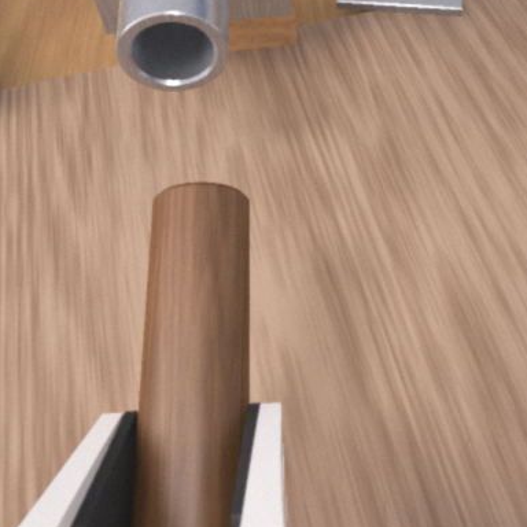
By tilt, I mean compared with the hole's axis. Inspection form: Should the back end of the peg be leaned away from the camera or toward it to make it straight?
The back end should be leaned 14° toward the camera.

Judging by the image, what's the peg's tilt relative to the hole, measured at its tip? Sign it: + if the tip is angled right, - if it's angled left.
2°

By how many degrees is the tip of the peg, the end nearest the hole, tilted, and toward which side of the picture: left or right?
2° to the right

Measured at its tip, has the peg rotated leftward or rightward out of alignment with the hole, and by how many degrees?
Rightward, 2°

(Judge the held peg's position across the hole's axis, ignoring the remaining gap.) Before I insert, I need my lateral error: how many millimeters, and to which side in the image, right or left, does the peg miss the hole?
6.3 mm, right

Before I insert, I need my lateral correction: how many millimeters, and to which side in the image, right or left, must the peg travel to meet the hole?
6.3 mm, left
